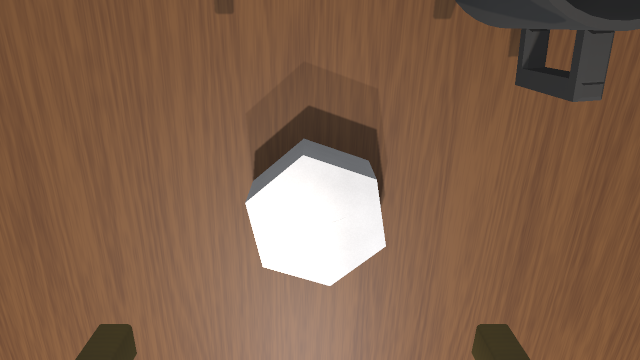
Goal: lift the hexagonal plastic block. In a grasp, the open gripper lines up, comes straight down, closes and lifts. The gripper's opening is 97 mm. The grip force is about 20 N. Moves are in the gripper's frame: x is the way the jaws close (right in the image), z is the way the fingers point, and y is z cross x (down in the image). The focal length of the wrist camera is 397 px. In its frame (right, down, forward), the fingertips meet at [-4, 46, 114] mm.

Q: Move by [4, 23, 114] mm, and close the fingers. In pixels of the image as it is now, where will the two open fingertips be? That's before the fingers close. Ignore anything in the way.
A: [229, 223] and [398, 224]

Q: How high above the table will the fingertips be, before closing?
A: 29 mm

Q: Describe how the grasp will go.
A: It's held firmly, and lifts cleanly.

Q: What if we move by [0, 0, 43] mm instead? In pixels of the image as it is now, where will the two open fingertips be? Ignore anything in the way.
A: [181, 255] and [431, 257]

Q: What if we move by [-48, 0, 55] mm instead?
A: [71, 240] and [309, 241]

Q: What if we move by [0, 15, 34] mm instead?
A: [177, 303] and [433, 303]

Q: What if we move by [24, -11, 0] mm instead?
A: [216, 308] and [562, 308]

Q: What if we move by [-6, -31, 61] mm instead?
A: [171, 164] and [414, 167]
